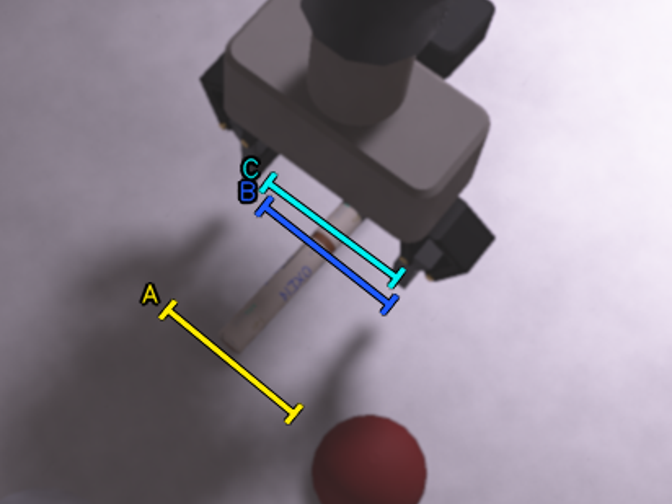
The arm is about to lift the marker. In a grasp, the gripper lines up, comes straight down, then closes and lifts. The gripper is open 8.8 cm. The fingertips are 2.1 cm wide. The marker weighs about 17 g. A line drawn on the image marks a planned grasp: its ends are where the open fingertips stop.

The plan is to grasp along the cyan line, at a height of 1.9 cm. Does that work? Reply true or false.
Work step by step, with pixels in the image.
Open fingertips: (267, 182) and (396, 277)
Way in: clear.
Between the pads: nothing. They close 0.3 cm short of it.
Answer: false
